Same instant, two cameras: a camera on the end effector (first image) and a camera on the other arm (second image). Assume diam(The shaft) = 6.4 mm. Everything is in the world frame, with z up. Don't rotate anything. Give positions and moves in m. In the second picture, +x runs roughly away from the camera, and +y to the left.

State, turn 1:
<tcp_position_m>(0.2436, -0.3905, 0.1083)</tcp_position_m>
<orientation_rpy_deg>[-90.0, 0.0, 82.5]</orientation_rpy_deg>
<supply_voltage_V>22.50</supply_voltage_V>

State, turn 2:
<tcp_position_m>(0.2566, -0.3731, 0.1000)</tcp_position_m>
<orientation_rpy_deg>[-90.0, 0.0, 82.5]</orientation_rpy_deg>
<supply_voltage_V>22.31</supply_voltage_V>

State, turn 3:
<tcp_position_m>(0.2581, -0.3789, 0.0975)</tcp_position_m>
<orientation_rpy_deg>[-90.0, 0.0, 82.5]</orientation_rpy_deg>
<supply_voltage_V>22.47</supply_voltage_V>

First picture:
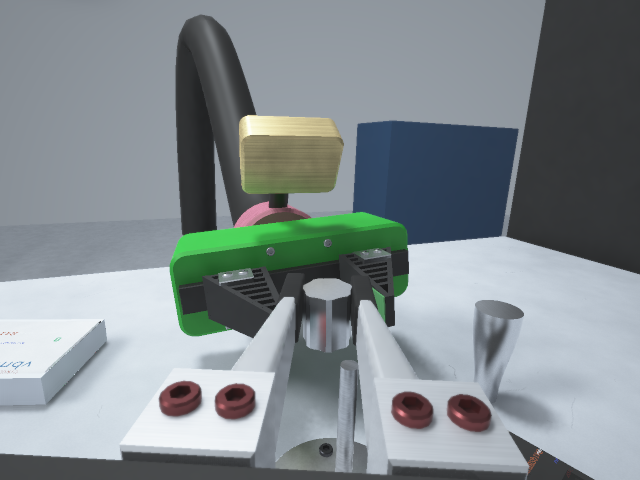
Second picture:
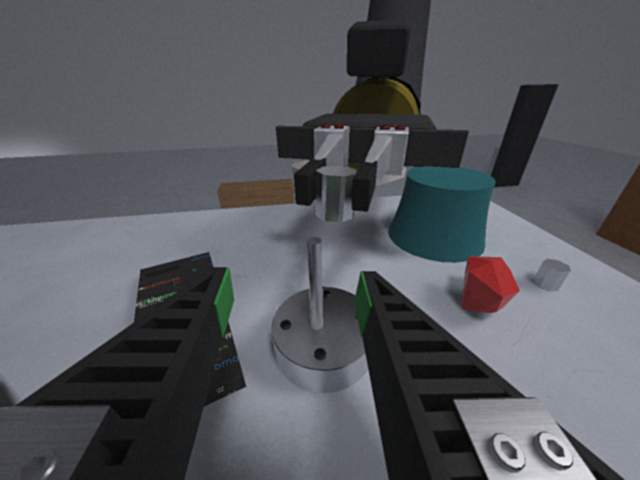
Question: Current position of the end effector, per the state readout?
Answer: (0.2581, -0.3789, 0.0975)
